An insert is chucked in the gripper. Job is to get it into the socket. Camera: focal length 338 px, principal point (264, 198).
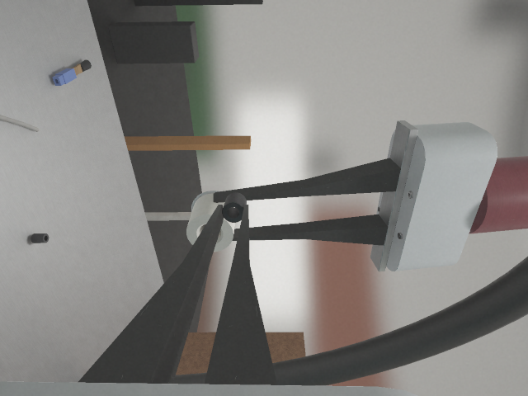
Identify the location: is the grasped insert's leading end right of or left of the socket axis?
Right
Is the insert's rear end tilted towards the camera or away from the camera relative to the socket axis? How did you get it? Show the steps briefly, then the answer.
Leading end at (236, 202)
10 mm back along its center line: (234, 208)
If it were straight, that would be at (235, 211)
The difference has a component of 2.6 px towards the camera
At about 1.48 px/mm, that's 2.6 / 1.48 = 1.8 mm
Its rear end leans asin(1.8 / 10) = 10° that way, so its leading end points away from the camera
=> Towards
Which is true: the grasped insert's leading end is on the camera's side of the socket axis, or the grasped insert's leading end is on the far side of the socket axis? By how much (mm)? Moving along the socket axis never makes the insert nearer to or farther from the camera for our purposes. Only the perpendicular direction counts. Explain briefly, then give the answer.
Leading end at (236, 202), socket at (209, 234)
Gap along the axis ≈ 5.1 mm
Pushed straight in, it lands at (236, 197)
Its miss has a component of 39.8 px towards the camera
Scale that way ≈ 1.32 px/mm
Offset = 39.8 / 1.32 = 30.2 mm
=> Camera's side, 30.2 mm
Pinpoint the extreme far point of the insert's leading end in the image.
(234, 212)
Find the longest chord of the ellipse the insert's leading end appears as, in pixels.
21 px
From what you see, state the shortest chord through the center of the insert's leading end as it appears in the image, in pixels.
20 px
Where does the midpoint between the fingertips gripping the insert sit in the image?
(234, 211)
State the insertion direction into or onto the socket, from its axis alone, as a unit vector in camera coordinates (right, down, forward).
[-0.01, -0.52, 0.85]
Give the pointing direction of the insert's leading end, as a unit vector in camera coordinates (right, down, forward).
[0.02, -0.35, 0.94]
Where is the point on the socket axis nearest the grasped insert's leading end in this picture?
(208, 238)
